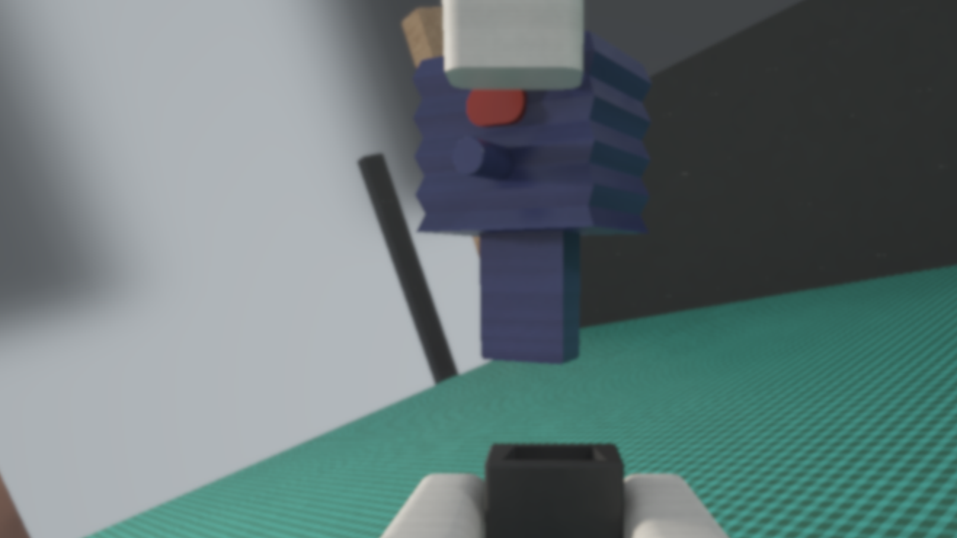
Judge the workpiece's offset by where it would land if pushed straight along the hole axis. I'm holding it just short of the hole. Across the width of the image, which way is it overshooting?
To the left.
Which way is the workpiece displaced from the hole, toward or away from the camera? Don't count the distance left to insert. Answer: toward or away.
away
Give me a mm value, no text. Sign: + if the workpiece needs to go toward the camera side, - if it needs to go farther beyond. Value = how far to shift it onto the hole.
6.6
